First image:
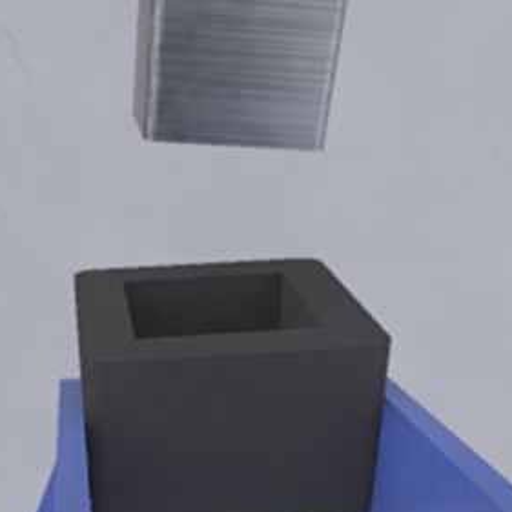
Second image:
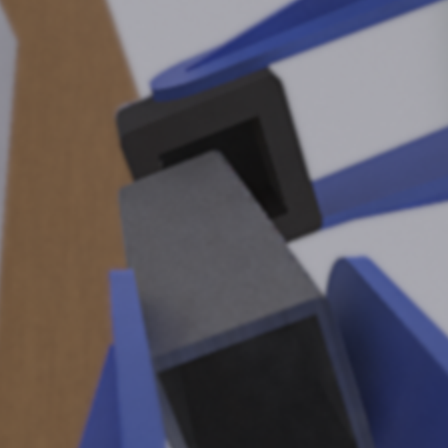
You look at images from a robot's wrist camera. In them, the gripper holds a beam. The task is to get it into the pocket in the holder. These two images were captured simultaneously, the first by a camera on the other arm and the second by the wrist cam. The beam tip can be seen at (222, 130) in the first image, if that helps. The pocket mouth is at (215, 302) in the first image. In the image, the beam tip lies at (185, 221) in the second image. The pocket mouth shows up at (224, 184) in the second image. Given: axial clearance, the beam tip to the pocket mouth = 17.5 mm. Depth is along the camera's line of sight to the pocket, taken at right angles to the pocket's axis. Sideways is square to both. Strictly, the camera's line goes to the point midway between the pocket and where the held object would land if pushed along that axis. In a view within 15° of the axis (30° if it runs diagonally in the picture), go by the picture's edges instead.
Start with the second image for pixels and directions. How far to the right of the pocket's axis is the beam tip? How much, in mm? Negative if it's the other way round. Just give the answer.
-9.3
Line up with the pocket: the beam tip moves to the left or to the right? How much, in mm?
Right, 9.3 mm
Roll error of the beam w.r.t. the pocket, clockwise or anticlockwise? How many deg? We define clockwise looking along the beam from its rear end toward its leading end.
0°
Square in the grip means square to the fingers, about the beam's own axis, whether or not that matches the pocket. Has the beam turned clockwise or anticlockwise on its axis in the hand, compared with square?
Anticlockwise
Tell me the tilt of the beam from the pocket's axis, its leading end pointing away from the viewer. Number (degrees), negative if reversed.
6
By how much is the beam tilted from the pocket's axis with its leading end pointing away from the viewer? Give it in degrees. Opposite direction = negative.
6
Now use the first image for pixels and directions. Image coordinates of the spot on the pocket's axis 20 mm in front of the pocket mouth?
(217, 119)
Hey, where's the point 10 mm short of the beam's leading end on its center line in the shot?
(232, 33)
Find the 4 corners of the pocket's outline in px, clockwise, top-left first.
(122, 281), (282, 272), (324, 327), (135, 339)
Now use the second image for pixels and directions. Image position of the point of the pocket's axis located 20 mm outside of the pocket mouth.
(239, 217)
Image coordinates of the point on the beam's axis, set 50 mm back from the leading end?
(218, 304)
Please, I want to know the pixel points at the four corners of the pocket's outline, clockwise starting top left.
(157, 155), (258, 114), (288, 213), (192, 250)
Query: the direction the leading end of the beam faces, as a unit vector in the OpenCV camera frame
[-0.06, -0.43, 0.90]
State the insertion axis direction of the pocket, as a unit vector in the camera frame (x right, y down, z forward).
[-0.08, -0.51, 0.86]
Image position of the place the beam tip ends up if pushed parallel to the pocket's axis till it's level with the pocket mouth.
(176, 192)
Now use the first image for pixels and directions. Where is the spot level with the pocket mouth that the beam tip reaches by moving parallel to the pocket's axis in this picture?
(220, 278)
